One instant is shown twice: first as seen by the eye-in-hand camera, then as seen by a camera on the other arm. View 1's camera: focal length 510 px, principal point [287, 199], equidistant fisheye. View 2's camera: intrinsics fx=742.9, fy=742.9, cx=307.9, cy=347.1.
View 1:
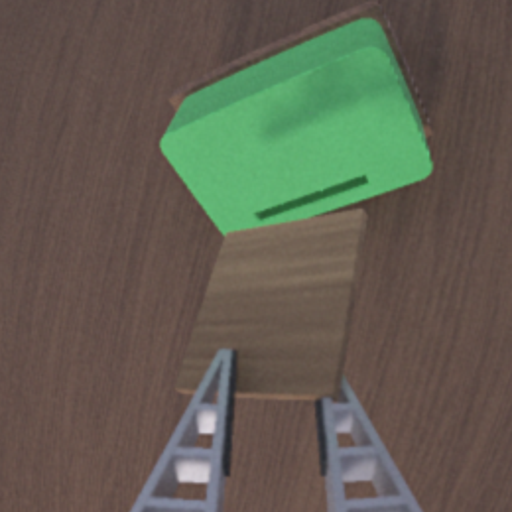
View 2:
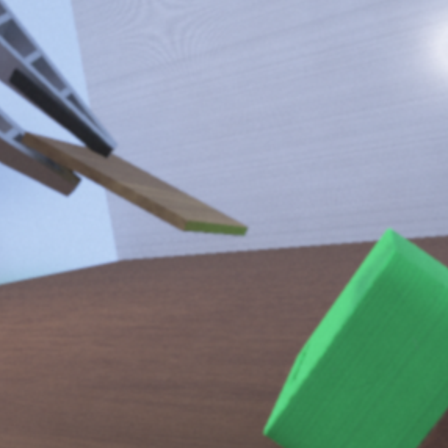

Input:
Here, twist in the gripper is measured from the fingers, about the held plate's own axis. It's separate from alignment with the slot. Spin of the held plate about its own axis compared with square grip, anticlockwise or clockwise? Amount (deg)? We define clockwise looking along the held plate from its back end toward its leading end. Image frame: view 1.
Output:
anticlockwise, 30°

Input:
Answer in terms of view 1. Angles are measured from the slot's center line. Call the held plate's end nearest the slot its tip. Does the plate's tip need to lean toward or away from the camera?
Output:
It needs to lean away from the camera.

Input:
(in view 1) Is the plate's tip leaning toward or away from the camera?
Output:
It's leaning toward the camera.

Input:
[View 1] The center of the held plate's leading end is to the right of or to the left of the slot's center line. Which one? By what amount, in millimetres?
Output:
left, 4.8 mm

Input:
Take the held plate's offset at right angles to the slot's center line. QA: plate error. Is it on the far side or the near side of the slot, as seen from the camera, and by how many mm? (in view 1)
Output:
Near side, 21.8 mm

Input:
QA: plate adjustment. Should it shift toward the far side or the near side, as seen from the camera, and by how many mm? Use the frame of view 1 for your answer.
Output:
Far side, 21.8 mm

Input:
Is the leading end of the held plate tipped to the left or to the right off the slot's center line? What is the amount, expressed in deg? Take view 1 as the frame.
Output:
right, 6°
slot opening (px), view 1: [310, 199]
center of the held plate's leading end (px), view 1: [292, 224]
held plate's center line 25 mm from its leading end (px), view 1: [272, 300]
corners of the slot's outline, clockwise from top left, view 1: [254, 214], [364, 175], [369, 184], [259, 221]
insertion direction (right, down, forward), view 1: [0.09, -0.61, 0.79]
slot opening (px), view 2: [298, 365]
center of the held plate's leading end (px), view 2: [219, 229]
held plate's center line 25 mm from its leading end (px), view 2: [145, 188]
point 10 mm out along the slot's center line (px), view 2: [270, 346]
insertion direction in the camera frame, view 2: [0.82, 0.57, 0.05]
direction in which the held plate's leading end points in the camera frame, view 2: [0.86, 0.48, -0.18]
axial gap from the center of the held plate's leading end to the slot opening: 40.2 mm
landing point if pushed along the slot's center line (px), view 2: [338, 311]
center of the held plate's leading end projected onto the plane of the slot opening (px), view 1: [301, 148]

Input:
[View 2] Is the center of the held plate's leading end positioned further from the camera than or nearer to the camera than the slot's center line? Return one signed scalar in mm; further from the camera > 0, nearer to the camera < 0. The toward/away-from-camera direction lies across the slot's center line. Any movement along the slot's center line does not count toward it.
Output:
-11.5

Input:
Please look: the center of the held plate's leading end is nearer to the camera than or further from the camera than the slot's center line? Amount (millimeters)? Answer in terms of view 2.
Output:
nearer, 11.5 mm
